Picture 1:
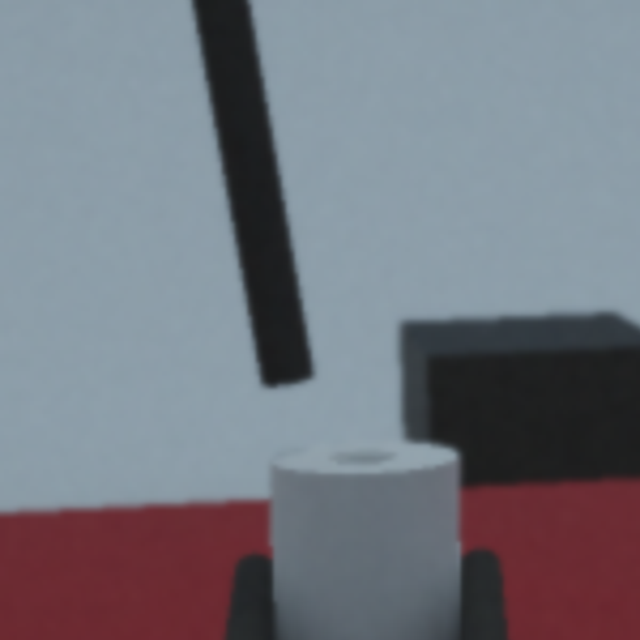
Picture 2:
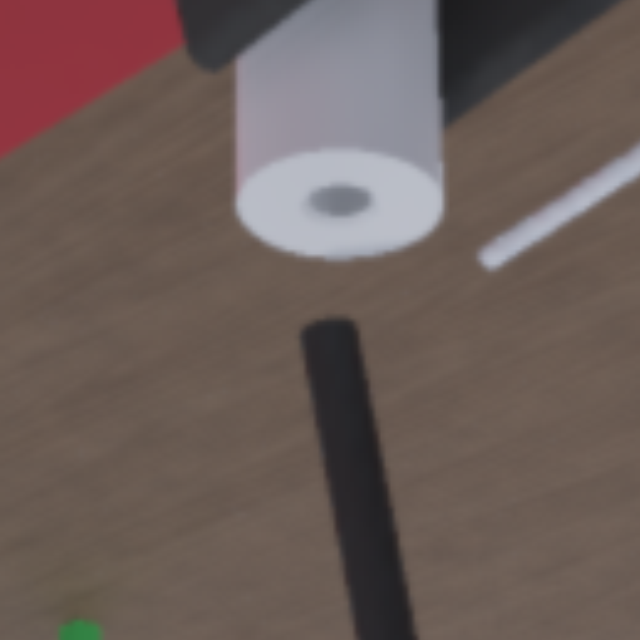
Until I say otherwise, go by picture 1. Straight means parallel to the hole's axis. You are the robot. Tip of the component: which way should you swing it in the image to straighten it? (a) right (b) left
b
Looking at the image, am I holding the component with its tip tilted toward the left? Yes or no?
No
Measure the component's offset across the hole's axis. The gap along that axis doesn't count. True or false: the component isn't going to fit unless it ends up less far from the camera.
True
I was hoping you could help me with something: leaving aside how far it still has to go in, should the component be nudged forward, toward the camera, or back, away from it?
forward
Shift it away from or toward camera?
Toward
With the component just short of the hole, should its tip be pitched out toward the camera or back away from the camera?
Out toward the camera
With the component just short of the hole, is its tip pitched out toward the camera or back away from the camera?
Back away from the camera
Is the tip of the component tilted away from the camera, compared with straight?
Yes
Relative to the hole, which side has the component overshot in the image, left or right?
Left
